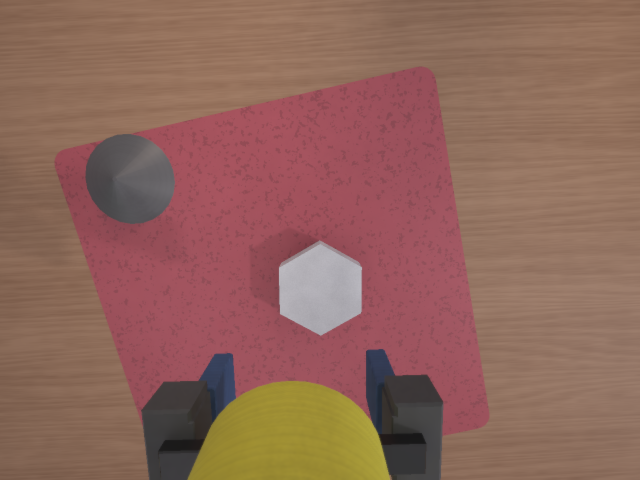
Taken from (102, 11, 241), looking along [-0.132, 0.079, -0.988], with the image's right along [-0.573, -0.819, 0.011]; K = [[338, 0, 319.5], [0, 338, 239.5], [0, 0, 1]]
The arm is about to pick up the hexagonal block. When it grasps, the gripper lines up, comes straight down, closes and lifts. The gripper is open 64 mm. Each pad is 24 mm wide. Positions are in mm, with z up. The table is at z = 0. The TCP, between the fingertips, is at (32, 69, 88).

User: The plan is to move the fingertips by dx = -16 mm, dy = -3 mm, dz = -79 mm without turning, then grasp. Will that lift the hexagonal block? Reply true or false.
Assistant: false

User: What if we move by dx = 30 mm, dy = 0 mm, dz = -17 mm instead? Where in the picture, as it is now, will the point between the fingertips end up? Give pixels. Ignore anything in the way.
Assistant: (268, 314)

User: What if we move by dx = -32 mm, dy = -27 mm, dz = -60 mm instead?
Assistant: (365, 342)

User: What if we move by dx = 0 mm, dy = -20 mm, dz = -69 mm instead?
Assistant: (328, 305)

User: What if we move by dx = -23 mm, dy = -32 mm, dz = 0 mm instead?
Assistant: (380, 377)
